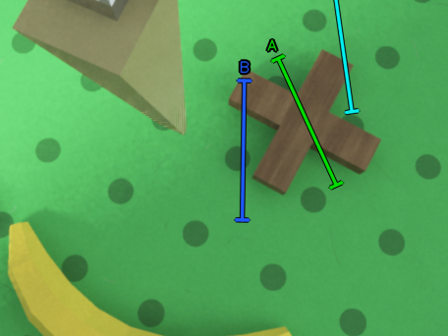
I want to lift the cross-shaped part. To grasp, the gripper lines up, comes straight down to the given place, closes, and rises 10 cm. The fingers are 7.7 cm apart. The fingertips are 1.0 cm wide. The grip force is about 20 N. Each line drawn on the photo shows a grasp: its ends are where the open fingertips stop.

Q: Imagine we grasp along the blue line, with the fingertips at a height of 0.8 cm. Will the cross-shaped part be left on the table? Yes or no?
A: Yes
